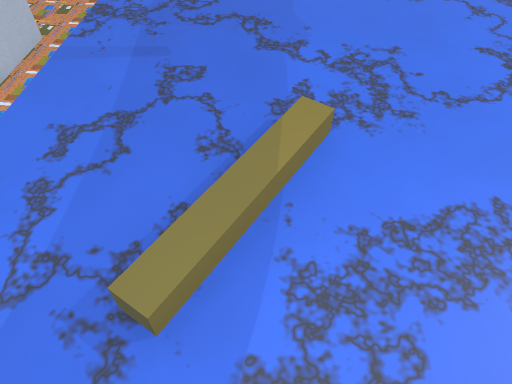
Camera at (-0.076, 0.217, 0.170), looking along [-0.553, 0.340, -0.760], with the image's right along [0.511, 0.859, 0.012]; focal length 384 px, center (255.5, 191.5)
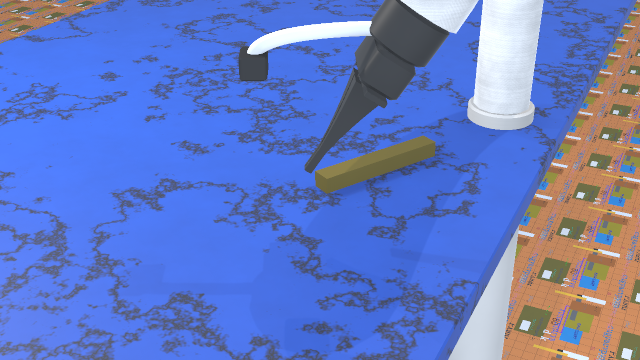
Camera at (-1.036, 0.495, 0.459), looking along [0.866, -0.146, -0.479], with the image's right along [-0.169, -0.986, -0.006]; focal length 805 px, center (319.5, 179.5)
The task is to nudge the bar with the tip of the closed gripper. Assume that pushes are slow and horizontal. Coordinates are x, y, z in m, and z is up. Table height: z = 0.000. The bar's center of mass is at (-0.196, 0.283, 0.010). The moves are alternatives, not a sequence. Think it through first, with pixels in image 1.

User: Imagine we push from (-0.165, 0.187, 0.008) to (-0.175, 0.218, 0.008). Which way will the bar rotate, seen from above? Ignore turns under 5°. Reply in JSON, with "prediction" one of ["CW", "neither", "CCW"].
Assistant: Center of mass: (244, 192)
Path: (83, 328) to (145, 277)
The line of the push goes through the center of mass.
That leaves almost no lever to turn it.
Answer: {"prediction": "neither"}

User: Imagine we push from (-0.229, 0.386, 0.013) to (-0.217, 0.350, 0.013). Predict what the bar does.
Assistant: Center of mass: (244, 192)
Path: (351, 98) to (319, 125)
Looking along the push, its line passes 0.001 m left of the center of mass.
That leaves almost no lever to turn it.
Answer: It slides along with almost no turn.

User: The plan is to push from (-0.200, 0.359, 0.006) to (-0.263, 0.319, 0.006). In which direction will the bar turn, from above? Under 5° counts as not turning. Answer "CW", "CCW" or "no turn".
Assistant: Center of mass: (244, 192)
Path: (346, 144) to (241, 110)
Looking along the push, its line passes 0.067 m right of the center of mass.
Pushing on the right turns it counterclockwise.
Answer: CCW
